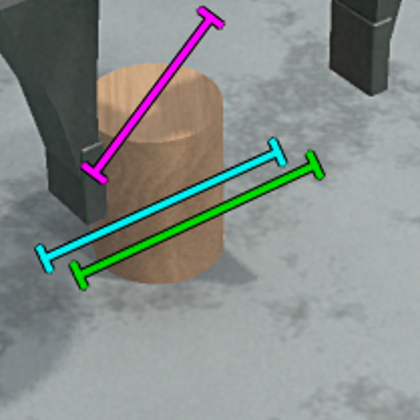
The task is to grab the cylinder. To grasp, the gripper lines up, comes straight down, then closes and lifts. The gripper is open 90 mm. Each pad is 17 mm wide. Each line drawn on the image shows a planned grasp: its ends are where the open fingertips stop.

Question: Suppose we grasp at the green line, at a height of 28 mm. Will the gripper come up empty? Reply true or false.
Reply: true
